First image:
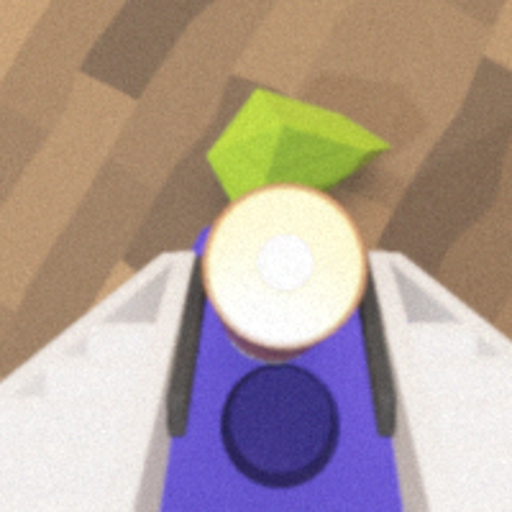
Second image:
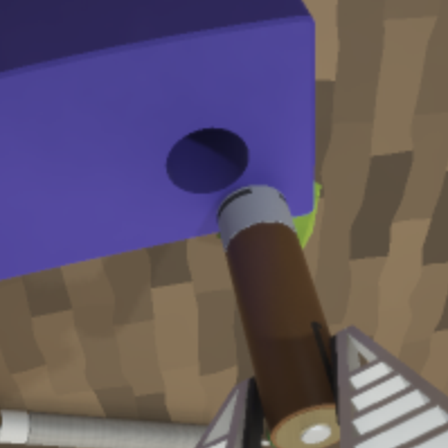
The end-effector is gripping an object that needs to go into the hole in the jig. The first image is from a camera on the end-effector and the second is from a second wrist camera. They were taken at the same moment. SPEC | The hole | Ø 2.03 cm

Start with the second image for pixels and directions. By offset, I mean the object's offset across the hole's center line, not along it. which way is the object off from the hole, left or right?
right

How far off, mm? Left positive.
-7 mm

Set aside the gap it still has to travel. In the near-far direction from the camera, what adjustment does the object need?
Move it nearer the camera.

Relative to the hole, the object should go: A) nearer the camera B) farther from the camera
A
